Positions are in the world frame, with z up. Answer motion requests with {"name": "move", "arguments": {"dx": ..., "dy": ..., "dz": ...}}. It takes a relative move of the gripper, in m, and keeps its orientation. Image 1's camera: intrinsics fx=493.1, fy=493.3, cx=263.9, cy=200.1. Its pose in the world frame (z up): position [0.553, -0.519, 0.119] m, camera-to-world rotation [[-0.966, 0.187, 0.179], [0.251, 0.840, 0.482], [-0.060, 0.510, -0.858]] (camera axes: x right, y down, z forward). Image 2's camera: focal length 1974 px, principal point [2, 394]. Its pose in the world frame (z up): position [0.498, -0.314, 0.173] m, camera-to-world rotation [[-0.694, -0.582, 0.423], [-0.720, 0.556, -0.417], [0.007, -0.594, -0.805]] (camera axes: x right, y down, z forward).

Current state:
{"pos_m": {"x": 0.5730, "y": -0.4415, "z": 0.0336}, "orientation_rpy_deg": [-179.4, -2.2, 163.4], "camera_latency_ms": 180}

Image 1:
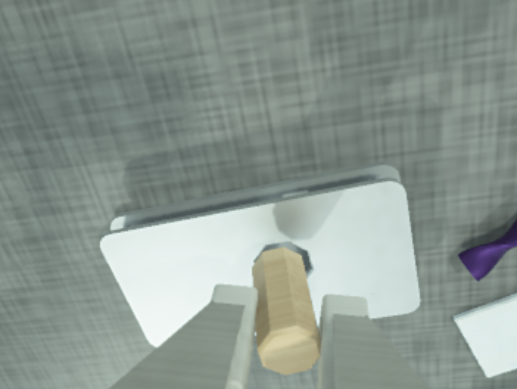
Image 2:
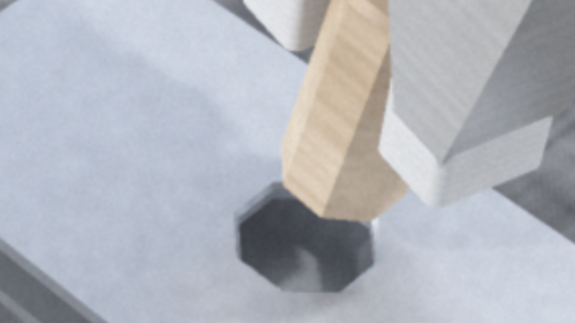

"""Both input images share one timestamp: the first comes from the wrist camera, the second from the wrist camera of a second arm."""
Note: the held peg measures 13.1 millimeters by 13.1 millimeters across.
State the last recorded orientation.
[-179.4, -2.2, 163.4]

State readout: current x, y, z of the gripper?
{"x": 0.5730, "y": -0.4415, "z": 0.0336}

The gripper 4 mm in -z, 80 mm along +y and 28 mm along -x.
{"name": "move", "arguments": {"dx": -0.0280, "dy": 0.0800, "dz": -0.0040}}
